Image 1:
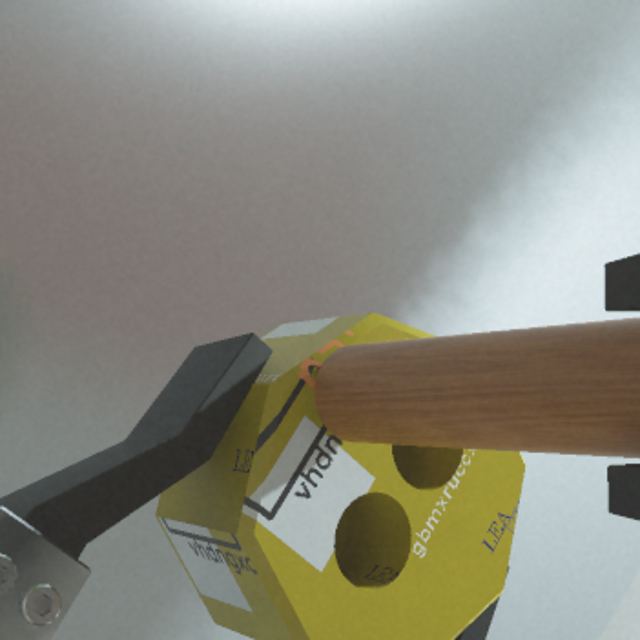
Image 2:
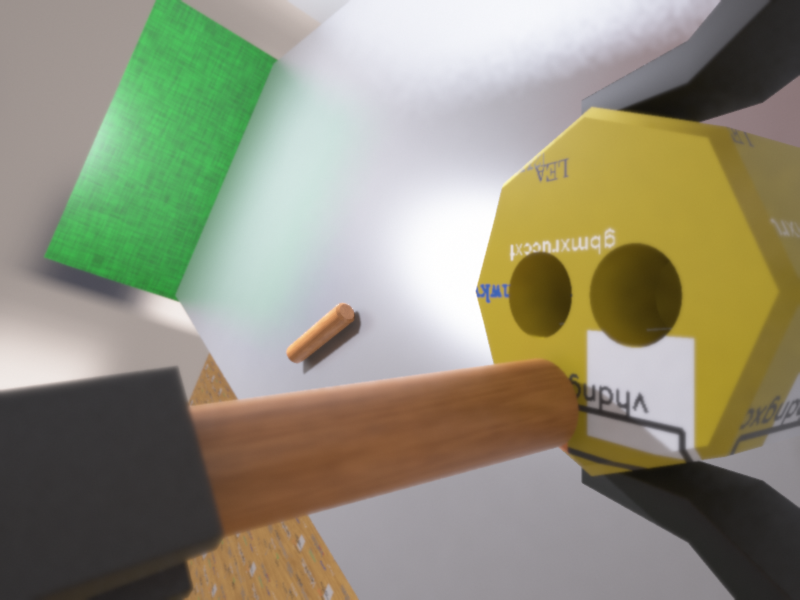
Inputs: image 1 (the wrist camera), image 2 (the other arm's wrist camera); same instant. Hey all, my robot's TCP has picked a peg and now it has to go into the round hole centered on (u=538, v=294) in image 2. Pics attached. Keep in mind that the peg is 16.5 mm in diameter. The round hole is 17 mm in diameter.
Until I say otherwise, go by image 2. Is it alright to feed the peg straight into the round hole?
Not yet. Tilt the peg's tail end 2 deg toward the top of the picture, pivoting on its tip. Shift the peg 20.4 mm toward the top of the picture and 1.0 mm to the far side. Then slide it straight in.
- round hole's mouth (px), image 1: [428, 443]
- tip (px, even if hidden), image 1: [349, 393]
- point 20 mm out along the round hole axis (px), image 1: [511, 447]
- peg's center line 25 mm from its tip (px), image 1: [446, 391]
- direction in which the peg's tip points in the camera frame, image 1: [-0.46, 0.01, 0.89]
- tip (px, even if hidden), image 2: [550, 401]
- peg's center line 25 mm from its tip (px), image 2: [443, 422]
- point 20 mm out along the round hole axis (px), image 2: [455, 295]
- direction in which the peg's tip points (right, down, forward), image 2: [0.85, -0.03, 0.53]
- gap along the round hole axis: 0.7 mm
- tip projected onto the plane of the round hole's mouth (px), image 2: [553, 400]
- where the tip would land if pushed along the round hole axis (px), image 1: [346, 393]

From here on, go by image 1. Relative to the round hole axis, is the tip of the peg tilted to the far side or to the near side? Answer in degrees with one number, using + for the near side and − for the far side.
-2

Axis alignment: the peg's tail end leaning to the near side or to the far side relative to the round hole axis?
near side
